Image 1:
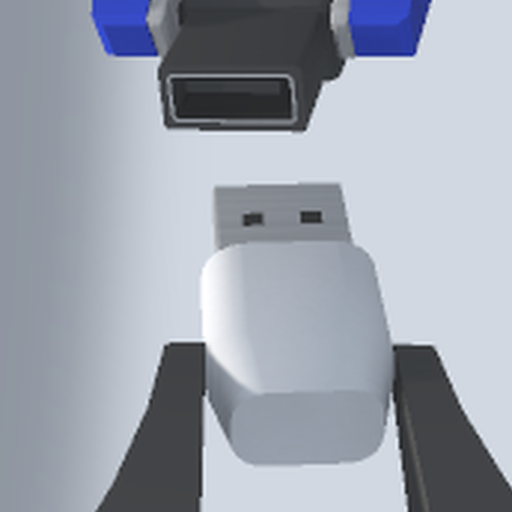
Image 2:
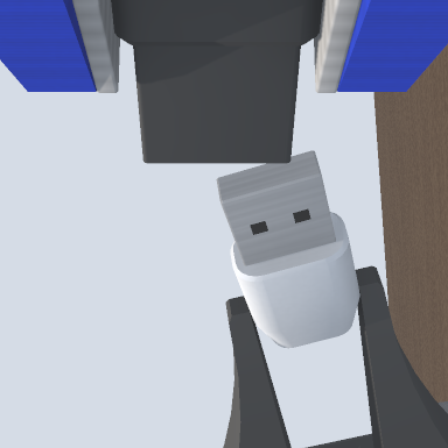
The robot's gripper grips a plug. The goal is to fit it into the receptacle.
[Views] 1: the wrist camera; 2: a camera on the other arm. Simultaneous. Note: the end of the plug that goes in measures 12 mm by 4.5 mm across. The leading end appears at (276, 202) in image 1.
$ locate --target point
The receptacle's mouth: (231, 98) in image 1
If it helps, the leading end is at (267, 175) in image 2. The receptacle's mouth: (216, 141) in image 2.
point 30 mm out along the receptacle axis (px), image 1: (151, 269)
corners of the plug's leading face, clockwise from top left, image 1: (213, 184), (340, 181), (339, 220), (213, 224)
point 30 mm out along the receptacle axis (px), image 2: (216, 330)
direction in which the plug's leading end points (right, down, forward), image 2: [-0.26, -0.56, -0.79]
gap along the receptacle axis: 9.3 mm
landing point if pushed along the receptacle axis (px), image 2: (271, 106)
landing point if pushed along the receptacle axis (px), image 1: (294, 153)

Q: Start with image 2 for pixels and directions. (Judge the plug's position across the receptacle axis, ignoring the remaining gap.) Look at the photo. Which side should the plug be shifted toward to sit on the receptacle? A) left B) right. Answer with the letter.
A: A

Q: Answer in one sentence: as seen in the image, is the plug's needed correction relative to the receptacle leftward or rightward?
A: Its needed correction is leftward.

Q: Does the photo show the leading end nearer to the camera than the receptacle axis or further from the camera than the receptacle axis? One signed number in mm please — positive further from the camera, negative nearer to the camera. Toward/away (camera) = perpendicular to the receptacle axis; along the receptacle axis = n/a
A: 6.3

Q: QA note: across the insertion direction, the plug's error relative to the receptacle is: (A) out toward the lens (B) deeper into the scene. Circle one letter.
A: B

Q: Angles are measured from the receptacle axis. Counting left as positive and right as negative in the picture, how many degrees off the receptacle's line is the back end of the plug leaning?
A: -15°

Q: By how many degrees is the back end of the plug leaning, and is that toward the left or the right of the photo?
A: 15°, toward the right.

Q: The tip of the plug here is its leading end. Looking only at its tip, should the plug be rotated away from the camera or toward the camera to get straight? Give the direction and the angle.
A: Away from the camera, 5°

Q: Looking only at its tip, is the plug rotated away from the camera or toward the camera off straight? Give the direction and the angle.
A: Toward the camera, 5°

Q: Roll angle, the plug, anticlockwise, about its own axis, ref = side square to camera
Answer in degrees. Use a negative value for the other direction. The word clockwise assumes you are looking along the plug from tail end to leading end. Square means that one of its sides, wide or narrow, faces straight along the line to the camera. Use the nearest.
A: 3

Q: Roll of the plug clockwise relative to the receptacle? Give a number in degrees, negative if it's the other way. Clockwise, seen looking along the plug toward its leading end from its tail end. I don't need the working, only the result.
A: 6

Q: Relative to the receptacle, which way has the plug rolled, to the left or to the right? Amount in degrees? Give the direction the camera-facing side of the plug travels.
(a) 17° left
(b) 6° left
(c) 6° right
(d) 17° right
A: c
